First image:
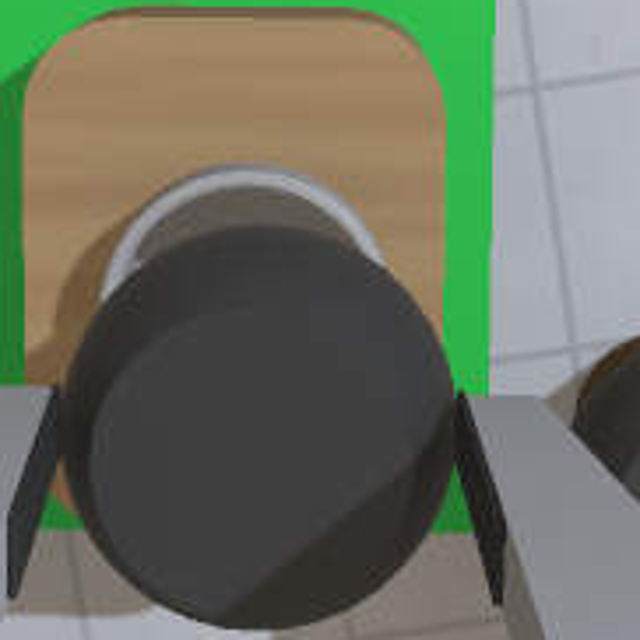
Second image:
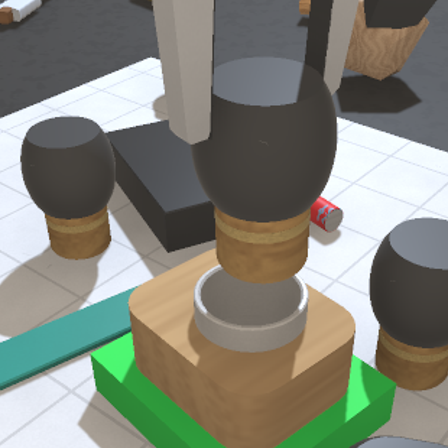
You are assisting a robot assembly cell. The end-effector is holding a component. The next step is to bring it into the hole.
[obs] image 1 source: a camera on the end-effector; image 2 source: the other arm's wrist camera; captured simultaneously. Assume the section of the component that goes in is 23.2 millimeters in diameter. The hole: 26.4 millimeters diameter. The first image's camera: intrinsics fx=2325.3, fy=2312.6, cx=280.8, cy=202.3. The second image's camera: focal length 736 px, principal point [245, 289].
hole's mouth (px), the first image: [245, 316]
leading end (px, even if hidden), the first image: [276, 339]
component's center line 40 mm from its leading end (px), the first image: [255, 444]
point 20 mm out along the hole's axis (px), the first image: [237, 357]
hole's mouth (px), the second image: [250, 291]
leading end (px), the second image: [261, 256]
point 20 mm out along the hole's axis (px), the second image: [251, 226]
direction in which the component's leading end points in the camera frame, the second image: [0.00, 0.77, 0.63]
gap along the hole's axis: 0.97 cm
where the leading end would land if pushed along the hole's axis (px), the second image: [261, 286]
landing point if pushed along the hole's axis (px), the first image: [278, 320]

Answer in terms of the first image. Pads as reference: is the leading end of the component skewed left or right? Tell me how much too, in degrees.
right, 3°

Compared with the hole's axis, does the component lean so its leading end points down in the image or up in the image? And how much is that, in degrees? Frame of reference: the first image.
up, 1°

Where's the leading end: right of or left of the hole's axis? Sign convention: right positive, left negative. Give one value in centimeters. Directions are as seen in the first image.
0.34

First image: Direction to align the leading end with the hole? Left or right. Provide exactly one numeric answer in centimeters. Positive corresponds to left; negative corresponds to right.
0.34
